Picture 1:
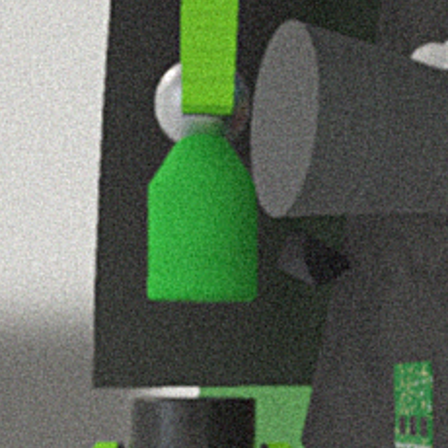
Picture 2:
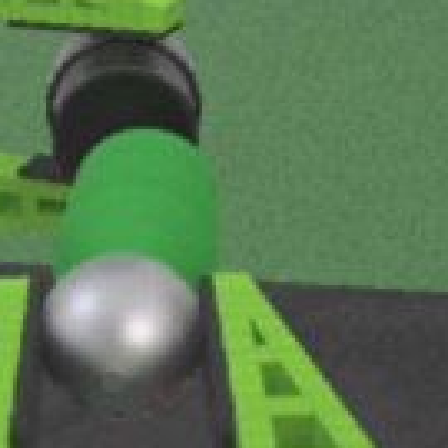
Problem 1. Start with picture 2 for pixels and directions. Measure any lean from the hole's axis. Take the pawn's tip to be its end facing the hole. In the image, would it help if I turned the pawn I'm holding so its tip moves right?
No
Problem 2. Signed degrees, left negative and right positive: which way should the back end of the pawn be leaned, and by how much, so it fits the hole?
+6°
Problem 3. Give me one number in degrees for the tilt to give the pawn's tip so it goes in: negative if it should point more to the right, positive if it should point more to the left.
+6°
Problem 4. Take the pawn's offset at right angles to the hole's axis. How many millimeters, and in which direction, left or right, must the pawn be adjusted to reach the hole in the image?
2.7 mm, left
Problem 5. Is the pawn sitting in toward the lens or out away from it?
out
